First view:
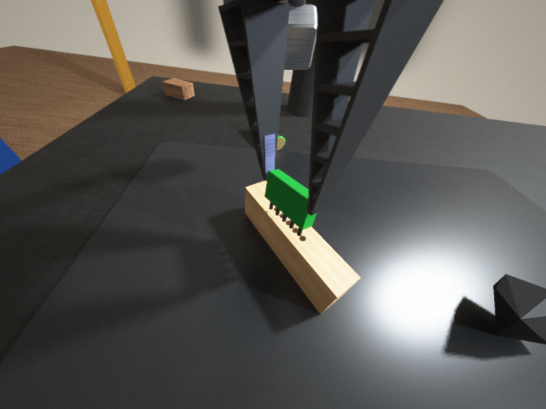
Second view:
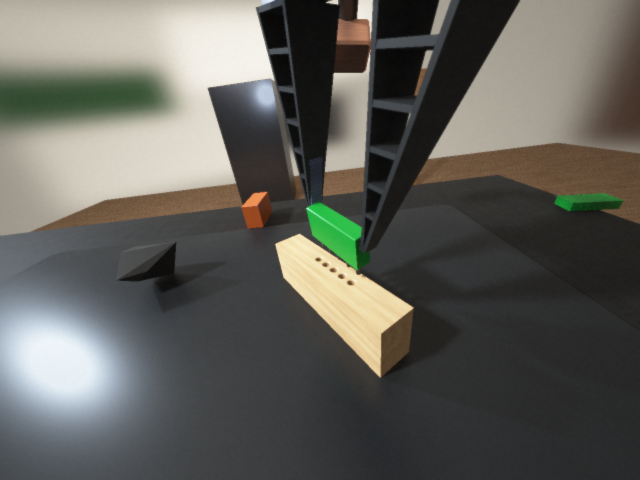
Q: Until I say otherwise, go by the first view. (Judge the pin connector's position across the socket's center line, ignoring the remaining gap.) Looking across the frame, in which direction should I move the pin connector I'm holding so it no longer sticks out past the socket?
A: To the right.
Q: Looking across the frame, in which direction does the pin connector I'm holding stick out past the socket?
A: To the left.
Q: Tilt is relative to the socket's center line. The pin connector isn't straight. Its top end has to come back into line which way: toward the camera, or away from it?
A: toward
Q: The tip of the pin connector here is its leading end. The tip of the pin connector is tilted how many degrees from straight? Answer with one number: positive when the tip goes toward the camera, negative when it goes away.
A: +12°
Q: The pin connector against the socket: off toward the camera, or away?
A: toward the camera
